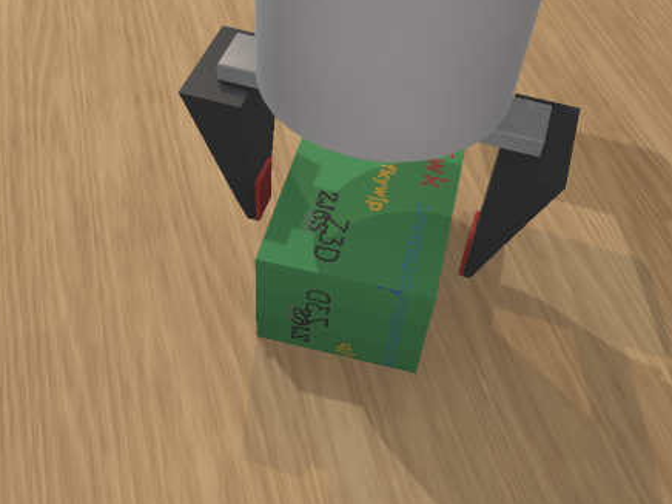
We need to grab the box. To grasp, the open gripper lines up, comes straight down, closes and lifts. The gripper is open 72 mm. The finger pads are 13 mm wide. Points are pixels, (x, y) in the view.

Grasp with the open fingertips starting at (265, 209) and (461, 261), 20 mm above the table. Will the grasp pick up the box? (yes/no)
yes
